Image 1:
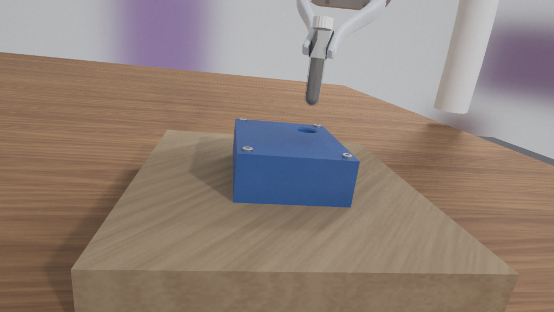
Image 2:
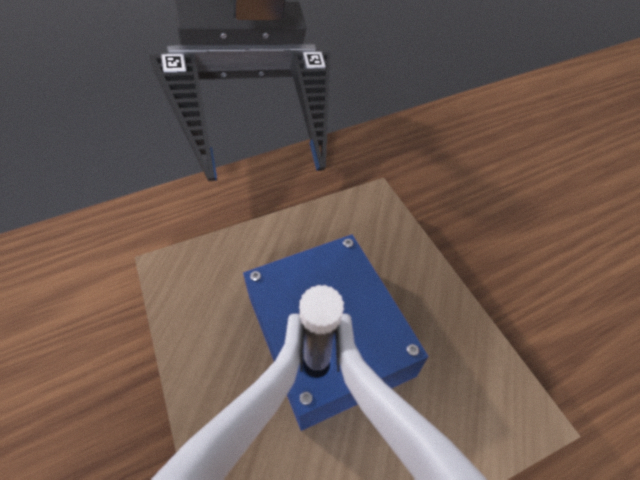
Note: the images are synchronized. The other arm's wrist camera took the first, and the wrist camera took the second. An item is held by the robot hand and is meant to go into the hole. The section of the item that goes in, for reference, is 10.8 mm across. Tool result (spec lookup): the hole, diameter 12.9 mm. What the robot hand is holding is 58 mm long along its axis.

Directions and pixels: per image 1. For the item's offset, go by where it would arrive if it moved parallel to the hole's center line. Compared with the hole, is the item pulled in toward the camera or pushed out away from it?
Pushed out
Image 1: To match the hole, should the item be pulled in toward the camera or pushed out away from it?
Pulled in
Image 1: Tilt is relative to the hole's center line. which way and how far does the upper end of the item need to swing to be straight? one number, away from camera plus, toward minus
-5°
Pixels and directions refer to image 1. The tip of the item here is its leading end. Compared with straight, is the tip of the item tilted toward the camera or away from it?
The tip is tilted 5° toward the camera.
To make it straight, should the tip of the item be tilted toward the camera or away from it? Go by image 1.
The tip should be tilted 5° away from the camera.
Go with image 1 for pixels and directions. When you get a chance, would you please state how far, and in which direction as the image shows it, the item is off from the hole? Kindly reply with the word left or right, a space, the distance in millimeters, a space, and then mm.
right 0.7 mm
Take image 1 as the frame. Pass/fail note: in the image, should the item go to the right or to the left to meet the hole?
To the left
